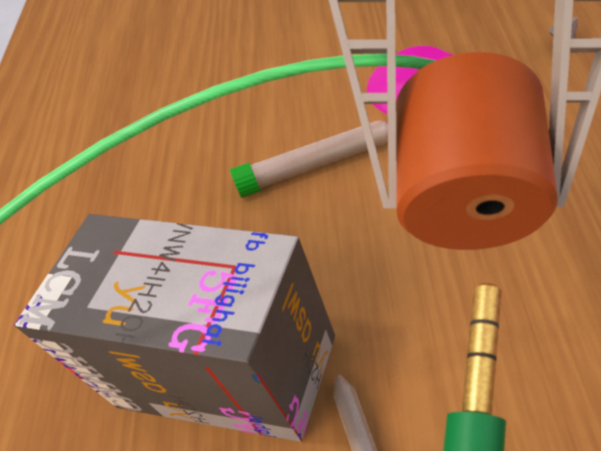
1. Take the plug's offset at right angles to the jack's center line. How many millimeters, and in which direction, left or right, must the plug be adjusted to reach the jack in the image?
2 mm, right
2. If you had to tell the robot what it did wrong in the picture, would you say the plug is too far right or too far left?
I'd say it's too far left.
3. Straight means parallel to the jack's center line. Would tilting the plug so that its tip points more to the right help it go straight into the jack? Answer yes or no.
no
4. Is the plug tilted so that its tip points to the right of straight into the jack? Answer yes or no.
yes
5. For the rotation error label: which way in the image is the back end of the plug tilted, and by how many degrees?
Left, 8.7°
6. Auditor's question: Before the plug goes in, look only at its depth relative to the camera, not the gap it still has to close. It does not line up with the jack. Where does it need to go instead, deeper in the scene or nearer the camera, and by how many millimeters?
Deeper in the scene, 1 mm
